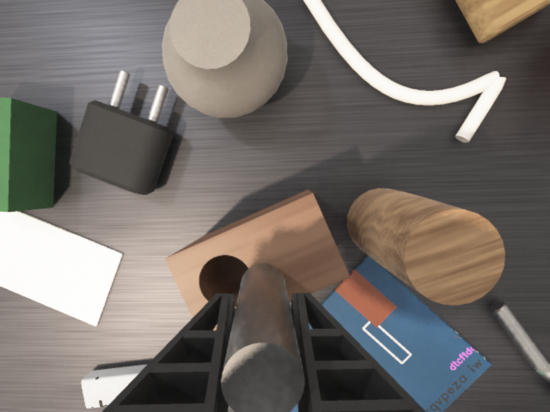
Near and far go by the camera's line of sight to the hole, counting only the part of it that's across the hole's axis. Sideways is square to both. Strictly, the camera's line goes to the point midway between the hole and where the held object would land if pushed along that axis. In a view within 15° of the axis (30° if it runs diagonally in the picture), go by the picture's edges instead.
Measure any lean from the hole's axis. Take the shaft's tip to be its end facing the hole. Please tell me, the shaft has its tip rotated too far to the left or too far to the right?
Too far to the left.
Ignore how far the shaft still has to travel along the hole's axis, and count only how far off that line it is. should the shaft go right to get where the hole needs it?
no
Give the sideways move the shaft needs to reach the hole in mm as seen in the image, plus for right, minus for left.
-12 mm
